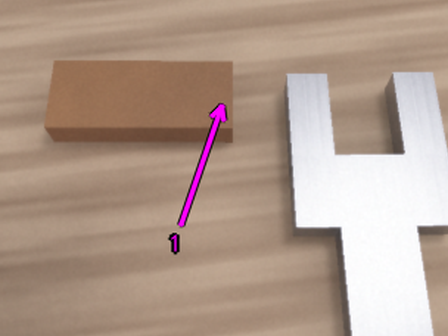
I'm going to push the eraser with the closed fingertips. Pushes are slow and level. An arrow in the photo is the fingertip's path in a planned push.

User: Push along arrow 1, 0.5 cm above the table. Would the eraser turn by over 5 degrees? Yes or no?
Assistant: Yes

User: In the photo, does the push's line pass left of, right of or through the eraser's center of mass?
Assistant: Right of it

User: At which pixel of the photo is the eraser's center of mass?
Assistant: (143, 101)

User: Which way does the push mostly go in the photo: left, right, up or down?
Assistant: up

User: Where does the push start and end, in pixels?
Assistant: From (181, 224) to (221, 106)
